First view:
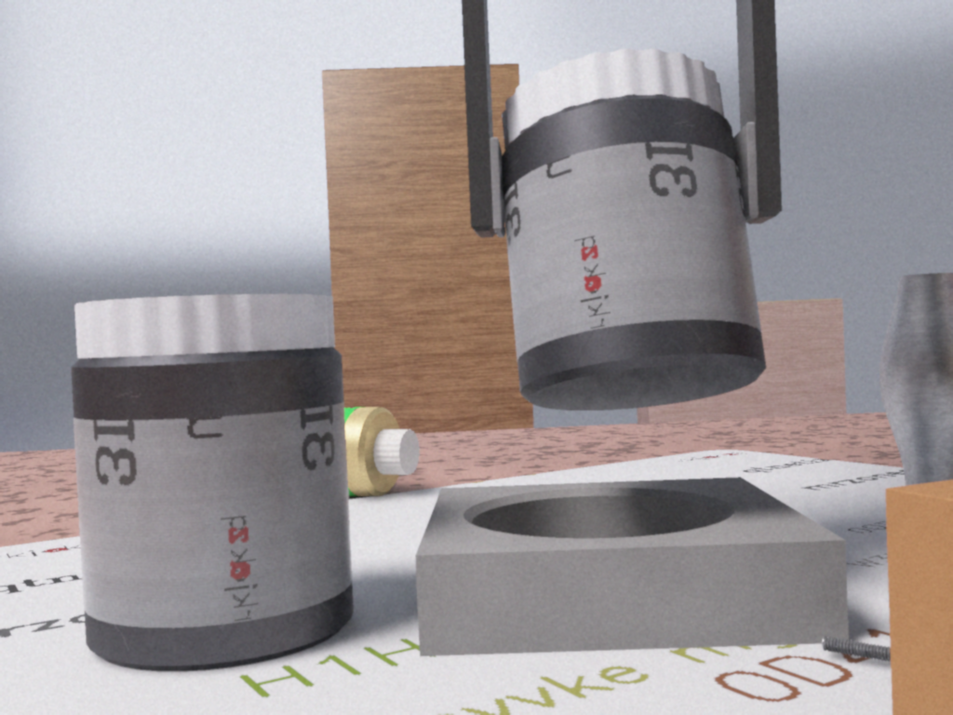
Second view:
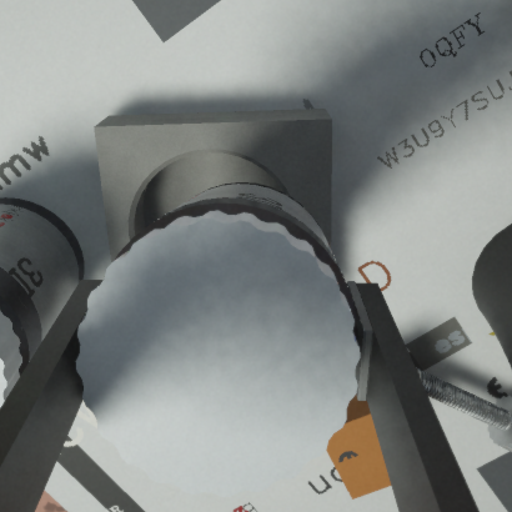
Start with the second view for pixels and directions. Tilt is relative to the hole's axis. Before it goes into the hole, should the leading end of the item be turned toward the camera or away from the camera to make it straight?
toward
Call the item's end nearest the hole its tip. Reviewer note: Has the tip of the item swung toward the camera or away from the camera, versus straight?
The tip has swung 14° away from the camera.
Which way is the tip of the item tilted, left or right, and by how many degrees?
Right, 4 degrees
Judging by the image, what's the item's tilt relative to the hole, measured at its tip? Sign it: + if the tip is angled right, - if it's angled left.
4°
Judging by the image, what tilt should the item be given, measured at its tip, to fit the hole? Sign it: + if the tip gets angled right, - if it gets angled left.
-4°
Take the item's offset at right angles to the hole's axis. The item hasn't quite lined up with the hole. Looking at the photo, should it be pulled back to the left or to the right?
It should be pulled back to the left.
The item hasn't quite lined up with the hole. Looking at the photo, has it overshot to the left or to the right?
It has overshot to the right.
